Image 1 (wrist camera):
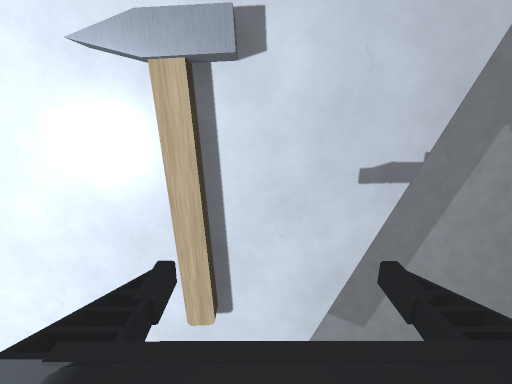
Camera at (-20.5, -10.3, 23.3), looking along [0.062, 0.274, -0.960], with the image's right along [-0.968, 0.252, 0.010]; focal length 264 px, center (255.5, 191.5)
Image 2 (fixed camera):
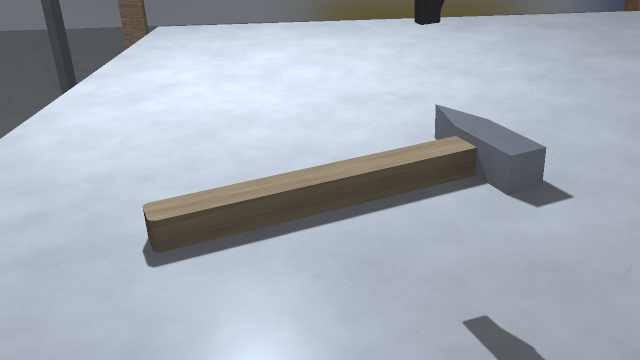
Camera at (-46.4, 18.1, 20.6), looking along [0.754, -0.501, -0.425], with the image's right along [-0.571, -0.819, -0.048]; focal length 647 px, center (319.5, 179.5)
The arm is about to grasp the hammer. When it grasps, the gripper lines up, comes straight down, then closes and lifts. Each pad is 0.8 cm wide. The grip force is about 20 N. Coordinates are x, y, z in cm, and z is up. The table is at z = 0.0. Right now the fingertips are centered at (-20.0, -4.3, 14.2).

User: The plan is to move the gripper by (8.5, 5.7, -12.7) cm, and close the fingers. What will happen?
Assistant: It swings in the fingers, since they grip too far from its center of mass.

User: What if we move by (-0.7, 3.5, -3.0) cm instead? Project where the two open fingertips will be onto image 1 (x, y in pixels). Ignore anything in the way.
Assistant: (225, 292) and (373, 292)

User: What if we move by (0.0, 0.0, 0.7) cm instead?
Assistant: (170, 283) and (386, 283)

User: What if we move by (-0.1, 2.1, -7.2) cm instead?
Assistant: (217, 236) and (335, 237)

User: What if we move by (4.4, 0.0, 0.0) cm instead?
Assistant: (72, 296) and (270, 296)

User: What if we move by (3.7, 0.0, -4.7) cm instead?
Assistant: (138, 239) and (277, 239)

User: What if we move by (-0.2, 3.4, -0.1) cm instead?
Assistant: (207, 336) and (390, 336)
